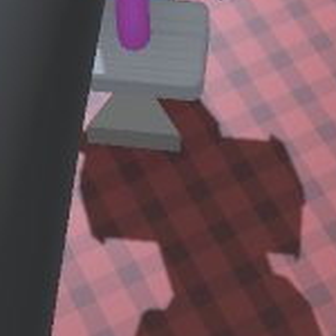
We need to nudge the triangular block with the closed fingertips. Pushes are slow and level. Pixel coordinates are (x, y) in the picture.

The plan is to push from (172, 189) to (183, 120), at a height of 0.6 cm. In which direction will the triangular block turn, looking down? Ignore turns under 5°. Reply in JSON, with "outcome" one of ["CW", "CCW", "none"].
{"outcome": "CCW"}
